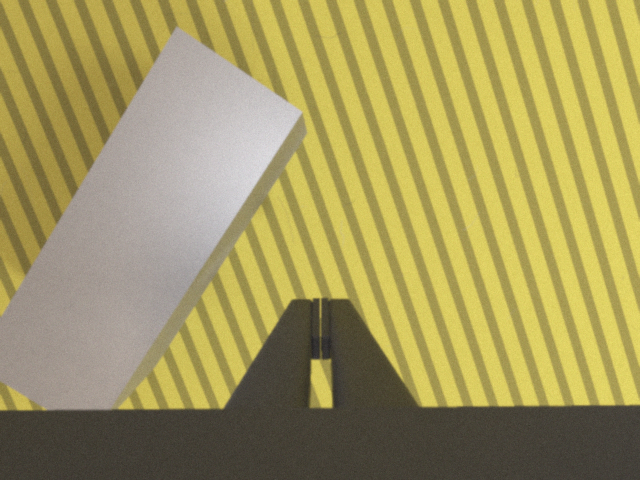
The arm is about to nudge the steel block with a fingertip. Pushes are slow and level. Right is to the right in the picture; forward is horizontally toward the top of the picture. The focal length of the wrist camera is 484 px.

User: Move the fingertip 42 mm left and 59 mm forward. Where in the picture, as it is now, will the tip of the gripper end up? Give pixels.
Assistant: (171, 104)

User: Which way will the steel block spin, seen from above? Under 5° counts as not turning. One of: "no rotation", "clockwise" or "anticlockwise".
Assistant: anticlockwise
